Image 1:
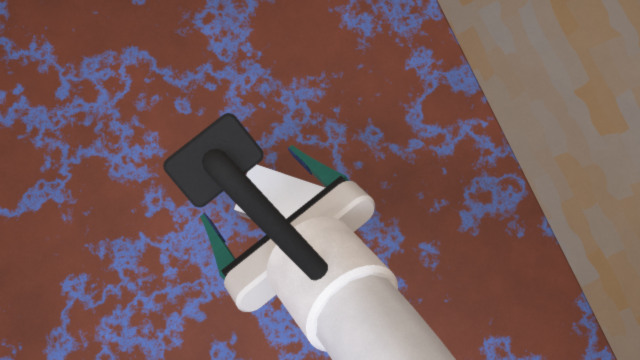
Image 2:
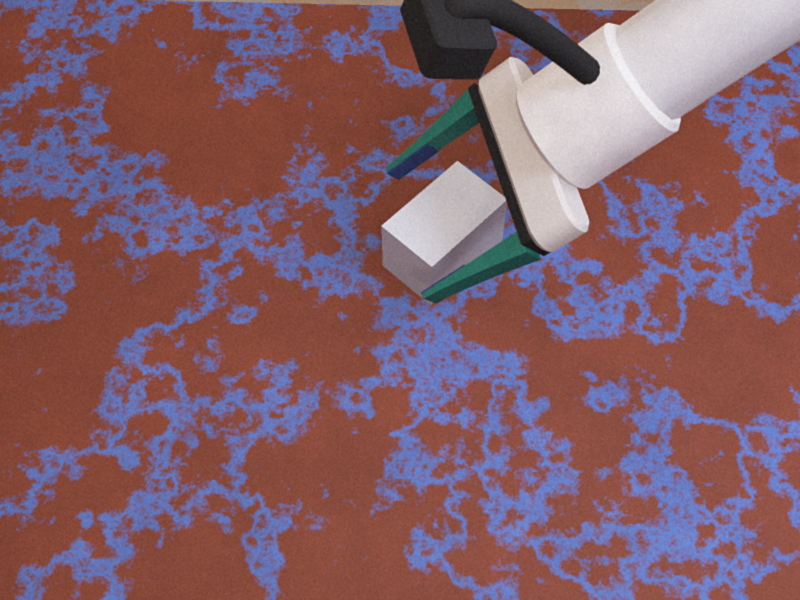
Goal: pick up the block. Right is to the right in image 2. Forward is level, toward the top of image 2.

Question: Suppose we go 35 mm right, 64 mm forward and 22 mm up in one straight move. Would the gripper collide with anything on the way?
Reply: No.
